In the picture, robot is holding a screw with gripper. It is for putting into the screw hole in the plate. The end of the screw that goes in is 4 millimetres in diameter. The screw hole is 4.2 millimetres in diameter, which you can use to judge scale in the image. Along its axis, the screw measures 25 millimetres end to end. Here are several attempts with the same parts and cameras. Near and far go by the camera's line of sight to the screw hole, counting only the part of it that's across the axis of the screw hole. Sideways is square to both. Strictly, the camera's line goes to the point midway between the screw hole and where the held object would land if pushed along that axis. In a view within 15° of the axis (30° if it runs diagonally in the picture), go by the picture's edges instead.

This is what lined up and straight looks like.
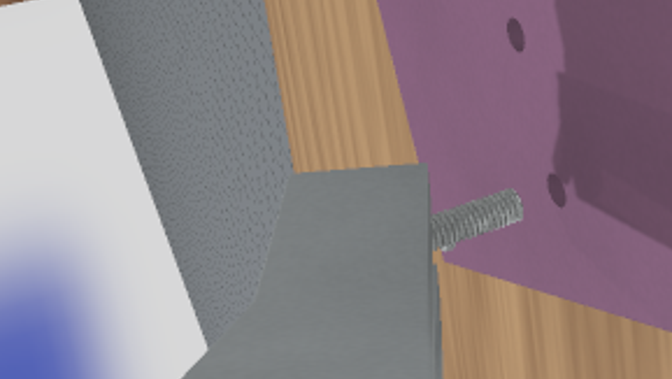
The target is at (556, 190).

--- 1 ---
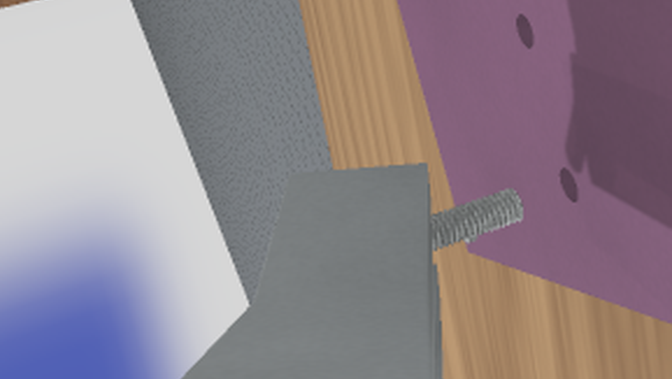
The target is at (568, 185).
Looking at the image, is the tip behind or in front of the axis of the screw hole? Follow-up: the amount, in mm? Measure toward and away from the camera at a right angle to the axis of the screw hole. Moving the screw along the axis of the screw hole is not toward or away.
0 mm

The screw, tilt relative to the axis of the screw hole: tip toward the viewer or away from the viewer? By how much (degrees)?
3° away

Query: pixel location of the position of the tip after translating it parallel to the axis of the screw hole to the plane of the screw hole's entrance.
(568, 185)

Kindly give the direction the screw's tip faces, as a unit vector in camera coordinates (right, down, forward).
[0.90, -0.22, 0.39]

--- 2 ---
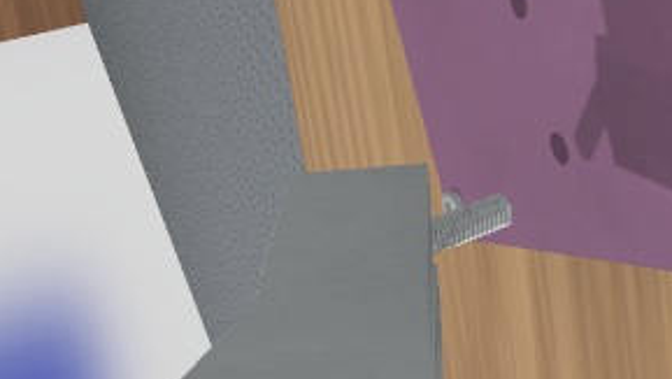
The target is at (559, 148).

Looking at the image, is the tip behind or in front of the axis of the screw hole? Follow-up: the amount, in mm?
1 mm in front

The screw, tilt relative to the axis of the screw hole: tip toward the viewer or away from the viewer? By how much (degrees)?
13° away

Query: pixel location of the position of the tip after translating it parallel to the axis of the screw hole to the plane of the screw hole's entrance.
(574, 184)

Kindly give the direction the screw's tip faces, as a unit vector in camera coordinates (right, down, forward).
[0.79, -0.16, 0.59]

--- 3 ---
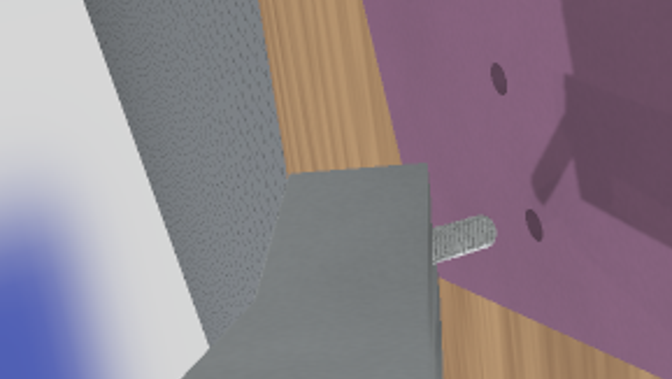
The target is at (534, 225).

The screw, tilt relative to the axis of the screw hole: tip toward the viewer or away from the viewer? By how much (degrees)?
28° away

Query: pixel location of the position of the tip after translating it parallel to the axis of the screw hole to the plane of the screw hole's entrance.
(531, 214)

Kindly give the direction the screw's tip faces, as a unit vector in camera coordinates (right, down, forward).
[0.66, -0.01, 0.75]

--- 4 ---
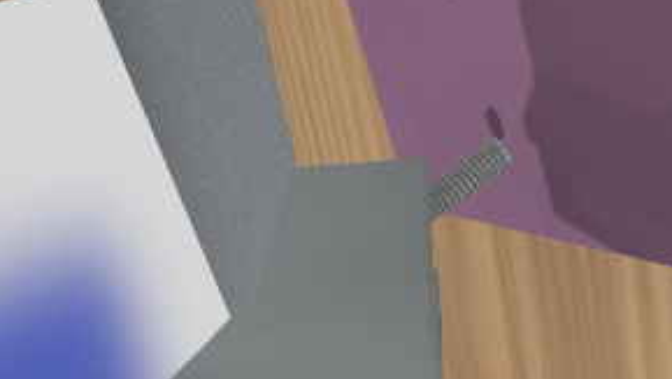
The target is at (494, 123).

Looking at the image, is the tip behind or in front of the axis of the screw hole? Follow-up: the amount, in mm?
8 mm in front

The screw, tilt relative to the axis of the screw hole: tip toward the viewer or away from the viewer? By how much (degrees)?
9° toward

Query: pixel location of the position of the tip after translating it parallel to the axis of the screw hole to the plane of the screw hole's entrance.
(528, 140)

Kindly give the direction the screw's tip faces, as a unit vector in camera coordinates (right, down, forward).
[0.81, -0.54, 0.25]

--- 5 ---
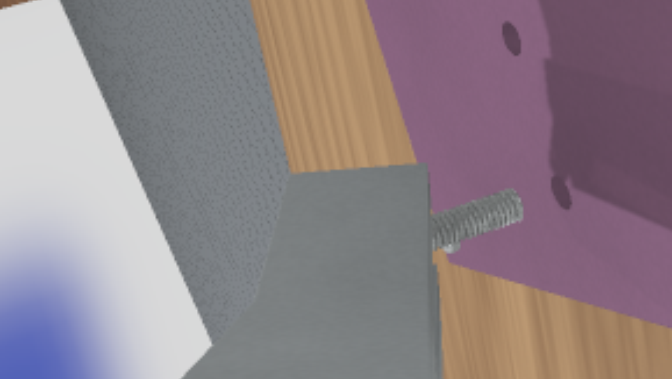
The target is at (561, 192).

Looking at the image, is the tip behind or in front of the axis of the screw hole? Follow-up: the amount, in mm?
1 mm behind

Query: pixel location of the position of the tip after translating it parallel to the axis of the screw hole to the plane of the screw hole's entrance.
(554, 187)

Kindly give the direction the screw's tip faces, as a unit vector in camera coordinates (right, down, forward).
[0.90, -0.22, 0.39]

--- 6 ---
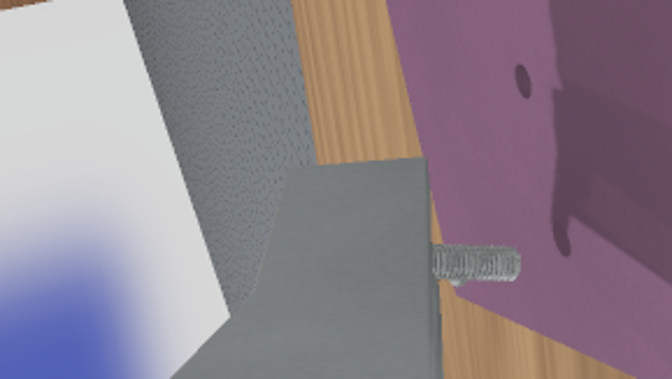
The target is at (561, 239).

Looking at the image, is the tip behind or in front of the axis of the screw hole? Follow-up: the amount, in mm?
3 mm behind

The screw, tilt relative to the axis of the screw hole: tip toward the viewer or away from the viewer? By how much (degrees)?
13° away

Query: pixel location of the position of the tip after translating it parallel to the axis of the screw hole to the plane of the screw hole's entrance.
(554, 249)

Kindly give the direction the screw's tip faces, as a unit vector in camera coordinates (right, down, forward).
[0.88, 0.14, 0.45]

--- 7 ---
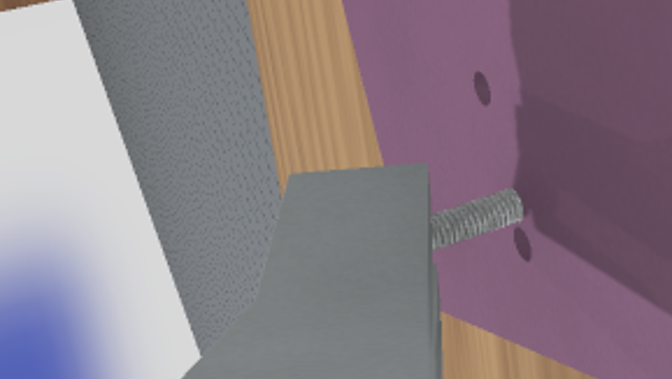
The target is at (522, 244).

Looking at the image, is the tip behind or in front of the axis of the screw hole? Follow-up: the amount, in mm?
3 mm in front

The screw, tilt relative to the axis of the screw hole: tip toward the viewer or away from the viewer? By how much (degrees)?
0°

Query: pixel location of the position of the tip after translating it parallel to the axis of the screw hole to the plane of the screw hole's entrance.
(520, 202)

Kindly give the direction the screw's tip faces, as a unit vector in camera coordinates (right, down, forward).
[0.90, -0.22, 0.39]
